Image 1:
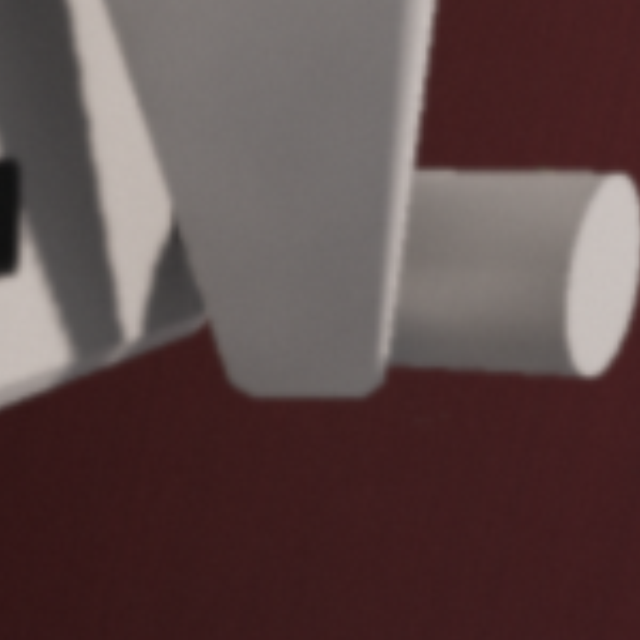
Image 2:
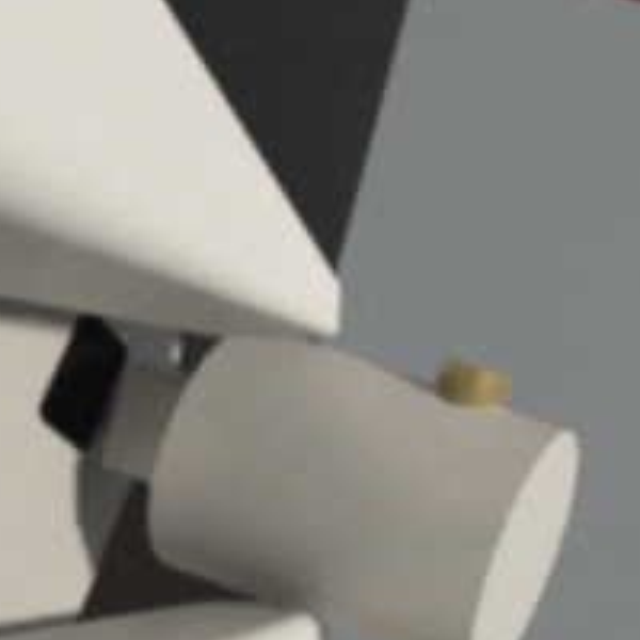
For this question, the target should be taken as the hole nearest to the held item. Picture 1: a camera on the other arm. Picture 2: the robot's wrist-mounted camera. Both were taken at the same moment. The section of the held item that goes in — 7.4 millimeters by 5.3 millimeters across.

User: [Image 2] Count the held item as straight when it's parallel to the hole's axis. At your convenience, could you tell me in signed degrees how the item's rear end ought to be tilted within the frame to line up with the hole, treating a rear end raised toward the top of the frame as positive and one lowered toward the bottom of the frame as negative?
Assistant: +11°
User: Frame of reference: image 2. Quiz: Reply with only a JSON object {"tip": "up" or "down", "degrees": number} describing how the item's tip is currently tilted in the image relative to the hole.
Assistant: {"tip": "up", "degrees": 11}
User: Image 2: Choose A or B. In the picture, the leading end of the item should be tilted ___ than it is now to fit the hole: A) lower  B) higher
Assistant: A
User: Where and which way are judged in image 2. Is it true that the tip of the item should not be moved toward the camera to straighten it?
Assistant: No
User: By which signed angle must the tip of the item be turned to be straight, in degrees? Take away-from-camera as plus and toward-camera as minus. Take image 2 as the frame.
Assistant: -5°
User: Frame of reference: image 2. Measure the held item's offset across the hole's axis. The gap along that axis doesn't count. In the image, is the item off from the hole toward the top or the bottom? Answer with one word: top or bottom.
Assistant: bottom
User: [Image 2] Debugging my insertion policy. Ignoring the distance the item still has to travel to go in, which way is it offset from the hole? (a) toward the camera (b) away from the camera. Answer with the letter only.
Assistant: b
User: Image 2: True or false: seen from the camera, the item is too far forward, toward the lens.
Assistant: False
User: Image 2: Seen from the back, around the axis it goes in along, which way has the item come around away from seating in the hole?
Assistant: Counterclockwise
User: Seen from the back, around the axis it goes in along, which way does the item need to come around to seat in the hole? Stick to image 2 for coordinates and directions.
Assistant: Clockwise
